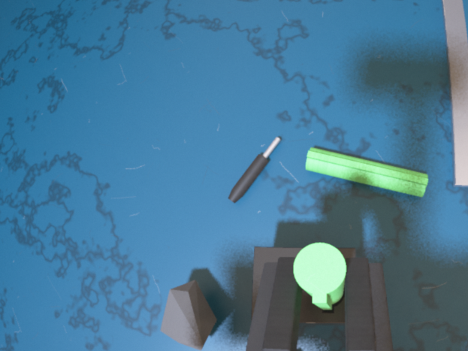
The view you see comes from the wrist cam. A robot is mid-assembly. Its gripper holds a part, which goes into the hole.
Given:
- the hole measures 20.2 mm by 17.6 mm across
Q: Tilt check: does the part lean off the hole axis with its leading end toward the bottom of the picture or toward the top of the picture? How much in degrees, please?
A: 0.1° down

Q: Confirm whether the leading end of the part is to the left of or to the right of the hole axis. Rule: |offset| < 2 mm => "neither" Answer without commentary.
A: neither

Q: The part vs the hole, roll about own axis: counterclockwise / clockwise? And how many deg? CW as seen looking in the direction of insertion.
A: 0.0°

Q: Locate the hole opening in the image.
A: [328, 291]

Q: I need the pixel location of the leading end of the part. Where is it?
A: [327, 289]

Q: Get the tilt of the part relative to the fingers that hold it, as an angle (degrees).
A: 50.0

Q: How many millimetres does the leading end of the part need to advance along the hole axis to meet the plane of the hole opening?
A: Unclear when looking along the axis: probably 0 to 20 mm. A side view would help.

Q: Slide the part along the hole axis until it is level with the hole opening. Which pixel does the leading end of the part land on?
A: [328, 290]

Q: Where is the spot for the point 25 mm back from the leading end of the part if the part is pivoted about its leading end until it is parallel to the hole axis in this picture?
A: [326, 284]

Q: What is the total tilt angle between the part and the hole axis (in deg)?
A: 0.1
